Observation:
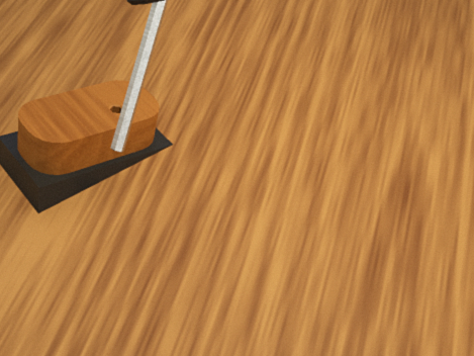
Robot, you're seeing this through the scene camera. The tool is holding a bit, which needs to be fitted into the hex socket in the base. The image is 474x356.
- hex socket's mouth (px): (116, 108)
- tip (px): (116, 150)
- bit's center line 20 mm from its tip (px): (133, 92)
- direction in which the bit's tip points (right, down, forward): [-0.30, 0.91, 0.28]
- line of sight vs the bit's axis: 76 degrees
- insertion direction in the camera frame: [-0.17, 0.73, 0.66]
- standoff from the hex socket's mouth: 2 mm
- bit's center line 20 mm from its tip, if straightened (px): (123, 100)
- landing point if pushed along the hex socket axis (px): (116, 155)
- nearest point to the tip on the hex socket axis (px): (117, 103)

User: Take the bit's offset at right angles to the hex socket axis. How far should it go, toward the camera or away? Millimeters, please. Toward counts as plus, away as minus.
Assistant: -27 mm

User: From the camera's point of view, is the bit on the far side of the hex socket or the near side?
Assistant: The near side

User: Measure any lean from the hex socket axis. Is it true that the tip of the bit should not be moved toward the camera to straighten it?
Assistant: Yes

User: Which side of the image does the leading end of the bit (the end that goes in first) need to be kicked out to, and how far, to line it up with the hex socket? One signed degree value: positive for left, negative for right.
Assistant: -8°

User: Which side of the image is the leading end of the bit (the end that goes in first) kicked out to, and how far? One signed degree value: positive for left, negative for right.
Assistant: 8°

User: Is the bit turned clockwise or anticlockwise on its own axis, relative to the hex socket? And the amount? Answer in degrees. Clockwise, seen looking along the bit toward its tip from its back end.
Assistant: Can't tell exactly from this view: somewhere between 6 degrees clockwise and 26 degrees anticlockwise. I'd look again from closer, or from another side.
